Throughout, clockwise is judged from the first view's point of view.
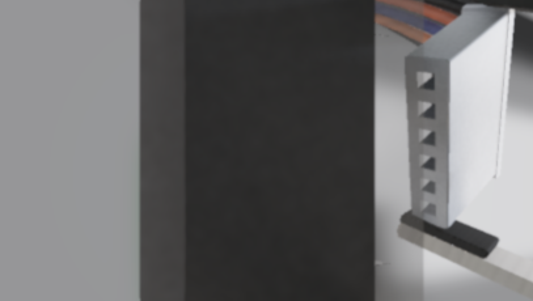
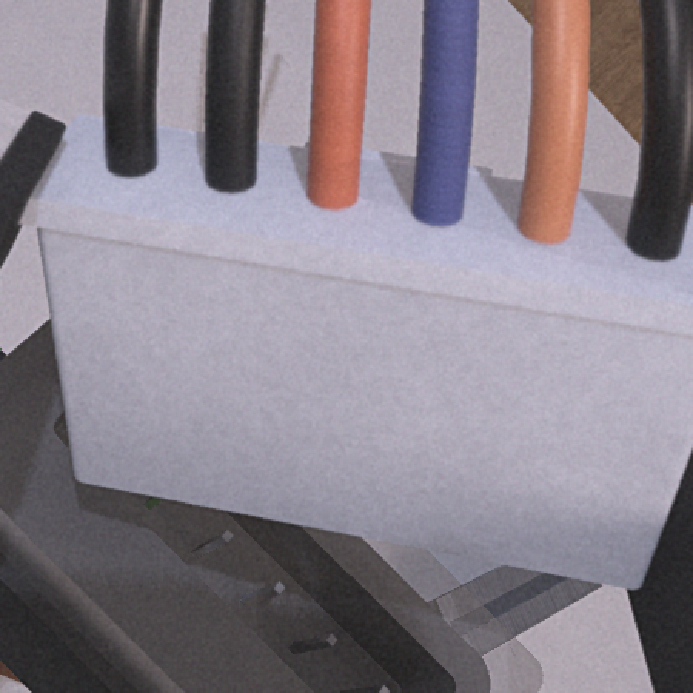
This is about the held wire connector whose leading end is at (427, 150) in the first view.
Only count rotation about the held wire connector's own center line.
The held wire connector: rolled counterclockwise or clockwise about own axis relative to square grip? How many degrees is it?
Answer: 8° counterclockwise
